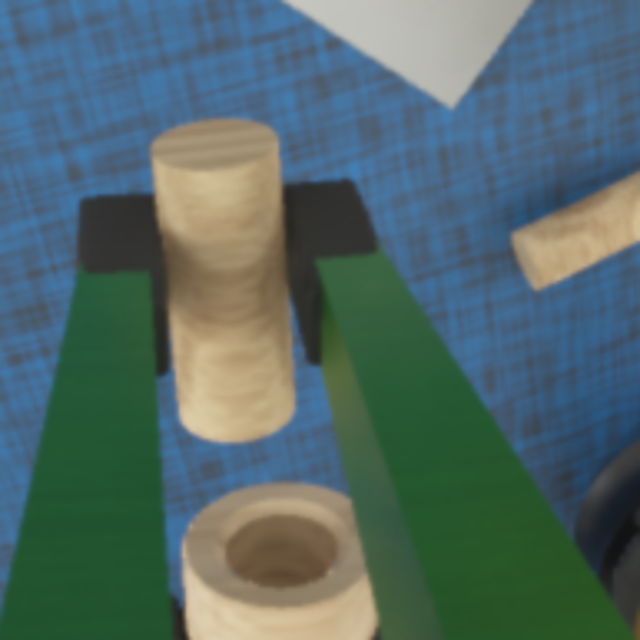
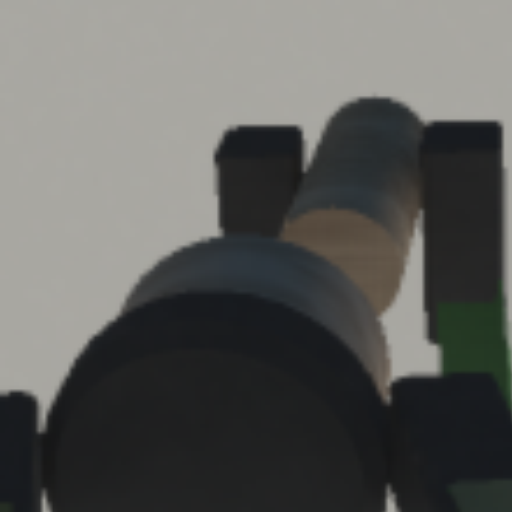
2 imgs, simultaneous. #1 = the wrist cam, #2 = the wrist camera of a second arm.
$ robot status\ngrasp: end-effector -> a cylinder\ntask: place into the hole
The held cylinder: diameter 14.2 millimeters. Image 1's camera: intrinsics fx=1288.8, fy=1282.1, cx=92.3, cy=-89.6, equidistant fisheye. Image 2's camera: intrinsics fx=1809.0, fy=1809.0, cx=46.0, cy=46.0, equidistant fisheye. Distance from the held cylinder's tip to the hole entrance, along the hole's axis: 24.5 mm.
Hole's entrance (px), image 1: [282, 541]
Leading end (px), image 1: [237, 407]
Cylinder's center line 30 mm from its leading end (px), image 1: [218, 194]
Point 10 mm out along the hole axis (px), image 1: [282, 486]
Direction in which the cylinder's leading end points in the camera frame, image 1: [0.12, 0.97, 0.22]
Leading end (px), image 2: [336, 269]
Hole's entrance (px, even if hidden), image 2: [250, 363]
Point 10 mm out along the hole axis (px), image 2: [265, 319]
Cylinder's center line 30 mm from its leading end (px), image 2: [370, 168]
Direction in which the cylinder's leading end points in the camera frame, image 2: [-0.28, 0.30, -0.91]
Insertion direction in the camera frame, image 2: [-0.25, 0.28, -0.93]
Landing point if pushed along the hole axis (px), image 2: [309, 372]
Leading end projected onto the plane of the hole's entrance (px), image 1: [241, 550]

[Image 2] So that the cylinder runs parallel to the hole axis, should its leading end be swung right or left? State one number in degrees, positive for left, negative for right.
-2

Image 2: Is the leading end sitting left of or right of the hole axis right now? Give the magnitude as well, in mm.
Right, 6 mm

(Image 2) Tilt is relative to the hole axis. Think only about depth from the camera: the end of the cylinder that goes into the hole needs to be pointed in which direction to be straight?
Toward the camera

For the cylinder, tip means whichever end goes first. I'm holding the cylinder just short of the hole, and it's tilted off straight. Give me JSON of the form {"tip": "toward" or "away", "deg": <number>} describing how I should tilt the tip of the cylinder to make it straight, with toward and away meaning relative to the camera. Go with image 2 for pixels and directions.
{"tip": "toward", "deg": 2}
